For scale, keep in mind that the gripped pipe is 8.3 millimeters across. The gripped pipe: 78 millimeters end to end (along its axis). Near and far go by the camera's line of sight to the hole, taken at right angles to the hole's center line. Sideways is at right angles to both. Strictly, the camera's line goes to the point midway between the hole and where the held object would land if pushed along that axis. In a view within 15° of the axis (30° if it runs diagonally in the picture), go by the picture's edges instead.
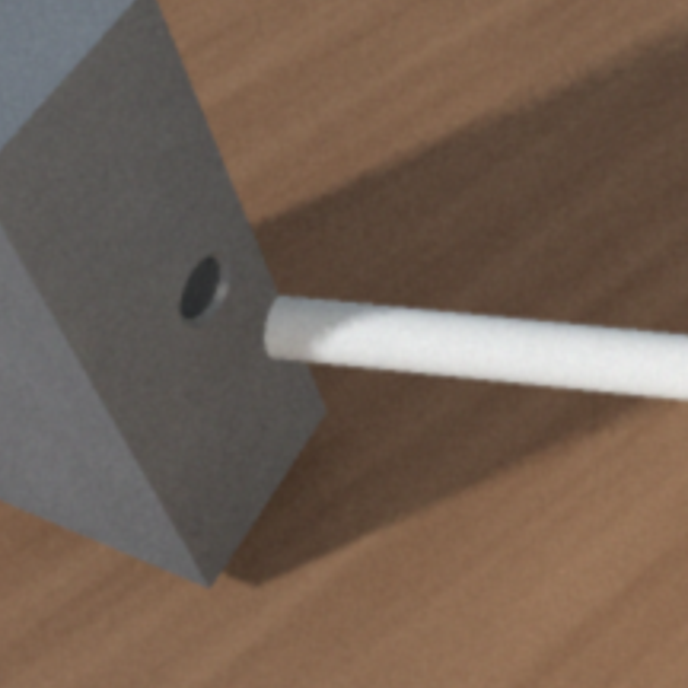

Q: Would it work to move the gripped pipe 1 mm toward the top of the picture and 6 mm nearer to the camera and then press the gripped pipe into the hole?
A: No. Tilt the gripped pipe's rear end 13° toward the bottom of the picture and 6° nearer to the camera, pivoting on its tip. Then make that move, and guide it straight in.
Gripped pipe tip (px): (277, 326)
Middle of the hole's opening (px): (205, 290)
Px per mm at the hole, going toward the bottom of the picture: 7.7
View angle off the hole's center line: 59°

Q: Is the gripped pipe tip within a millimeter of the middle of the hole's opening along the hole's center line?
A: No
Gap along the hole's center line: 9 mm
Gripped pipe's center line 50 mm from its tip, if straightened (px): (605, 447)
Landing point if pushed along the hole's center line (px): (221, 306)
